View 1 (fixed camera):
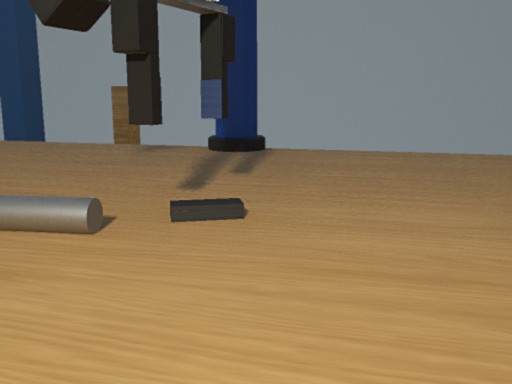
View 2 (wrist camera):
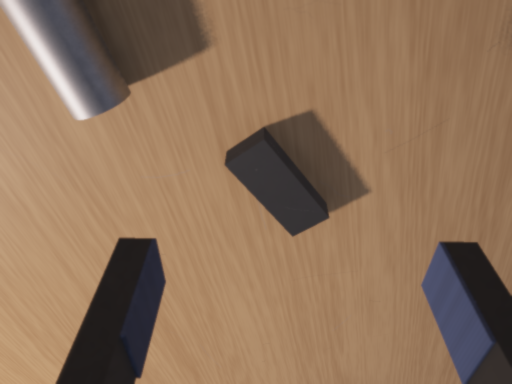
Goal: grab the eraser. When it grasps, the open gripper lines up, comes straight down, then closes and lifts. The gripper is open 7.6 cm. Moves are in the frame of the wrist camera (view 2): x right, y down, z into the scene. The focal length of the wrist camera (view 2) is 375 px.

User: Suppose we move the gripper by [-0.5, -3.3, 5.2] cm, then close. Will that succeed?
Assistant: Yes.

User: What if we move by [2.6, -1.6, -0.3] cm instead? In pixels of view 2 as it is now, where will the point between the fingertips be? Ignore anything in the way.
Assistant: [389, 206]

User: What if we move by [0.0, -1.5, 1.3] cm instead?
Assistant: [290, 208]

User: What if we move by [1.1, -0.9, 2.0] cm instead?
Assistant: [321, 225]
